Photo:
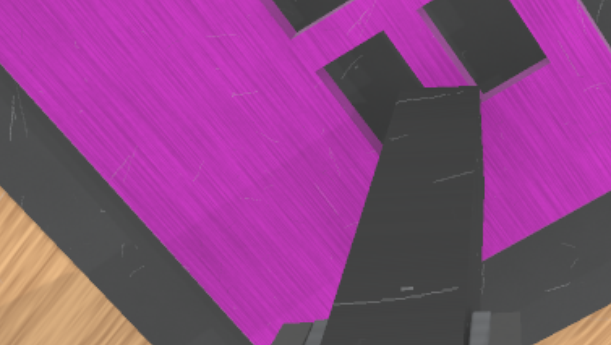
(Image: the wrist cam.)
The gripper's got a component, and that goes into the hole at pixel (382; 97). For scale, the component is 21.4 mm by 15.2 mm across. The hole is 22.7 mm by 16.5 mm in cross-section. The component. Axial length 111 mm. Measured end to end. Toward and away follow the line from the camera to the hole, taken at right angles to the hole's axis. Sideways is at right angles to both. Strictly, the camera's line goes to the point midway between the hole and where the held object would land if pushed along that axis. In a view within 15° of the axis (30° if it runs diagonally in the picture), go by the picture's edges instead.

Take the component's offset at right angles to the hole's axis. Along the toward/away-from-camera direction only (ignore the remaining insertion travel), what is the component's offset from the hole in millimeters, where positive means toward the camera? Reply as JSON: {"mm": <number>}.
{"mm": -1.6}
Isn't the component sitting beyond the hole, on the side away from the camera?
Yes
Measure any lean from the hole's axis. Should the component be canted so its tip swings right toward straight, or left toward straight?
Right
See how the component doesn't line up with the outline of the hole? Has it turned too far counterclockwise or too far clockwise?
clockwise
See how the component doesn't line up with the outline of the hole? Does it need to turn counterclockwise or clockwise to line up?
counterclockwise
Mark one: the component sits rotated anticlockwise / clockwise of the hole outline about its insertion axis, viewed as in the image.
clockwise
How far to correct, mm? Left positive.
14.0 mm
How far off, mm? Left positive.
-14.0 mm
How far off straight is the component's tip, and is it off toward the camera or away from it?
4°, away from the camera
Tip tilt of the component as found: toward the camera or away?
As found, the tip is tilted 4° away from the camera.
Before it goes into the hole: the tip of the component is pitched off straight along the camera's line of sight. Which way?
Away from the lens
